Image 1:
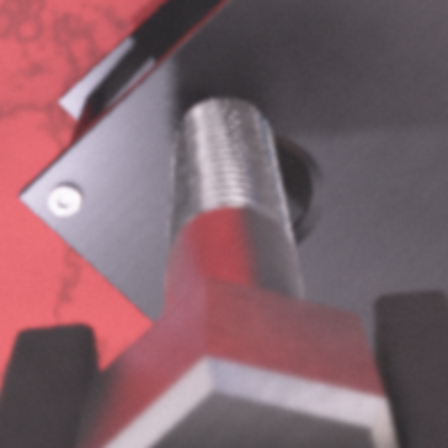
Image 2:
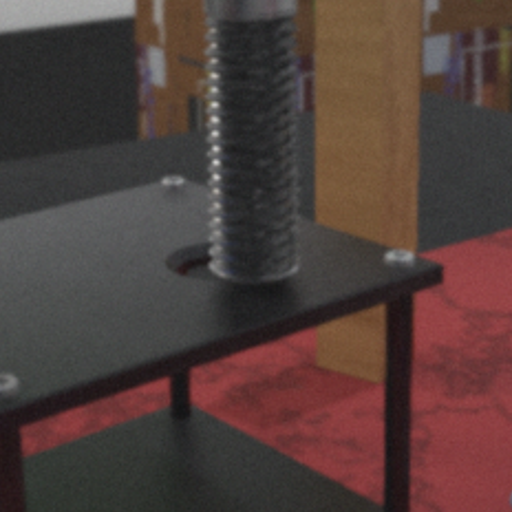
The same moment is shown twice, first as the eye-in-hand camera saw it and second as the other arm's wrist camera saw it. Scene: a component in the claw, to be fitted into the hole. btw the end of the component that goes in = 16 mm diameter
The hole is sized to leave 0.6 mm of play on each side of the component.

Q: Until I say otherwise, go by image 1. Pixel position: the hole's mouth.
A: (262, 196)
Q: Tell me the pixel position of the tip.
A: (223, 142)
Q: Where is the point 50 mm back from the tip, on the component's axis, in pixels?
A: (233, 279)
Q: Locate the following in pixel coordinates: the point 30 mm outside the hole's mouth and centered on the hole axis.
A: (275, 276)
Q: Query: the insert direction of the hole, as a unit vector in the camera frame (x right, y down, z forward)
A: [-0.09, -0.18, 0.98]
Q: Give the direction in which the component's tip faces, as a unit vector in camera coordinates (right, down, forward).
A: [-0.09, -0.18, 0.98]
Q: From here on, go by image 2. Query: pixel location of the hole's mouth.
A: (221, 260)
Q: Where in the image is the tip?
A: (254, 269)
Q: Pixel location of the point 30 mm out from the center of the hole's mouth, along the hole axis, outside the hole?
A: (218, 102)
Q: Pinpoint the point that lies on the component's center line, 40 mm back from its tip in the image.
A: (251, 47)
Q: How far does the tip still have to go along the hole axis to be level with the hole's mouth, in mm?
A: 1.9 mm
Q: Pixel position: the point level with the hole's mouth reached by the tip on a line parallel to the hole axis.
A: (255, 279)
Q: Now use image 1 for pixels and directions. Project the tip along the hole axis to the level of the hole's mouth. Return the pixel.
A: (223, 138)
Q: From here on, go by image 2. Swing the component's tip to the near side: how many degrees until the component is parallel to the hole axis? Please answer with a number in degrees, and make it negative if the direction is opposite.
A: 0
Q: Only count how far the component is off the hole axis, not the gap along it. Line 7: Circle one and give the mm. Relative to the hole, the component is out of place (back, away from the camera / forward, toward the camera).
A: Forward, toward the camera, 10.4 mm
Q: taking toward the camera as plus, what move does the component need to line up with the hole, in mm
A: -10.4 mm
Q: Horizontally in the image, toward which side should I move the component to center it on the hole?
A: The left.
